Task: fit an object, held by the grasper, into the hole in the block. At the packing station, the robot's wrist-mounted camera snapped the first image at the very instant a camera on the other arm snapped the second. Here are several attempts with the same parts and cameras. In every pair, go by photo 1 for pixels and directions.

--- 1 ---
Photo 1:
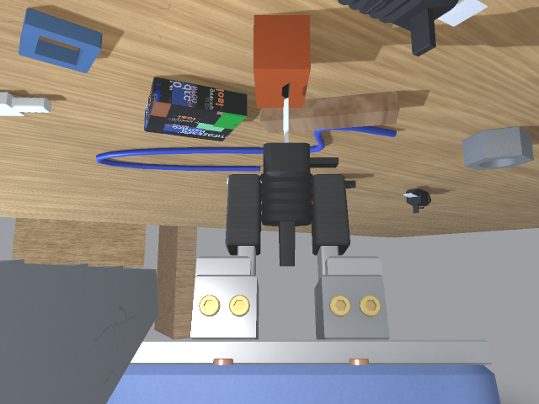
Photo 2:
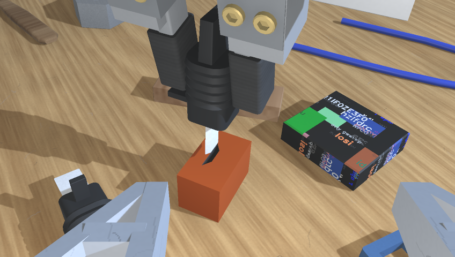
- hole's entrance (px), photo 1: (285, 91)
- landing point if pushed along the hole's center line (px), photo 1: (285, 91)
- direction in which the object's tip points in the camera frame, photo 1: [0.00, -0.99, 0.16]

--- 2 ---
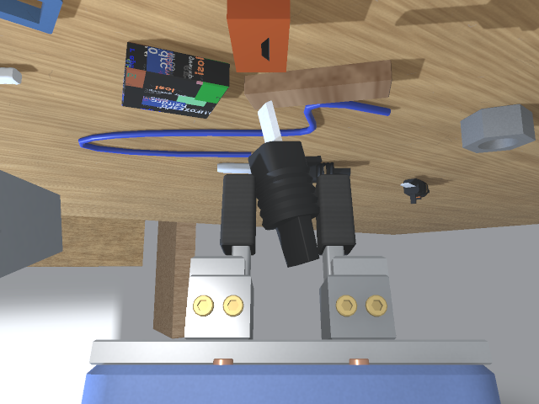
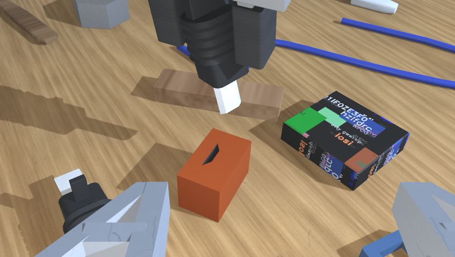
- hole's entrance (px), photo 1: (265, 49)
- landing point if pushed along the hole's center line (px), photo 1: (263, 72)
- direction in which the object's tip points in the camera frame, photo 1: [-0.23, -0.95, 0.22]

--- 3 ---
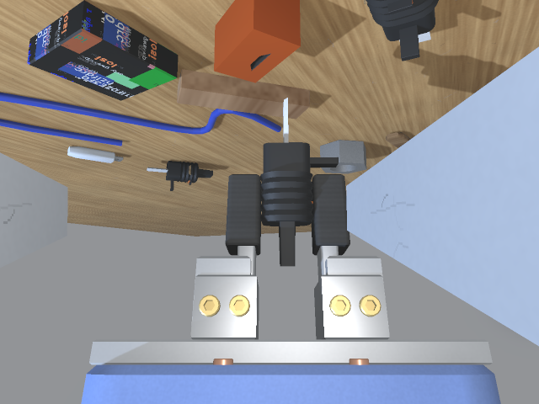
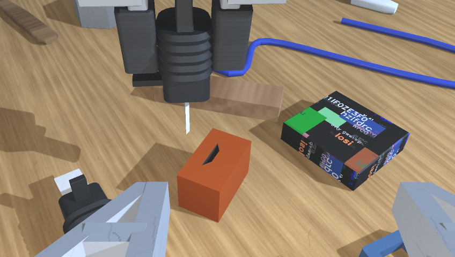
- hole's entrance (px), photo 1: (258, 61)
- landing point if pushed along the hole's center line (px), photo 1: (284, 62)
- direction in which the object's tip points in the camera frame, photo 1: [0.00, -0.99, 0.17]

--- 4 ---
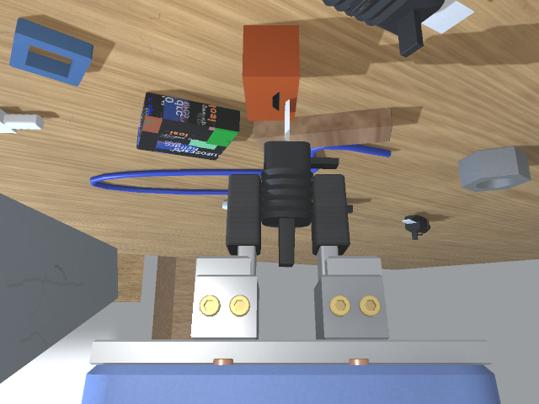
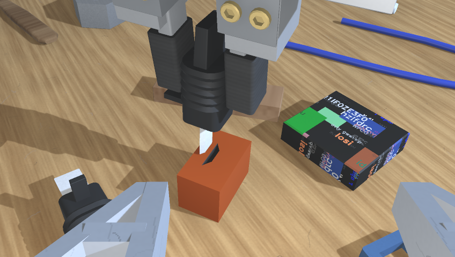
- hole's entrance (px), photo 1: (276, 101)
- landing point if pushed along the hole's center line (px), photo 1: (287, 105)
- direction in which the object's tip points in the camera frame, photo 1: [0.02, -0.97, 0.25]
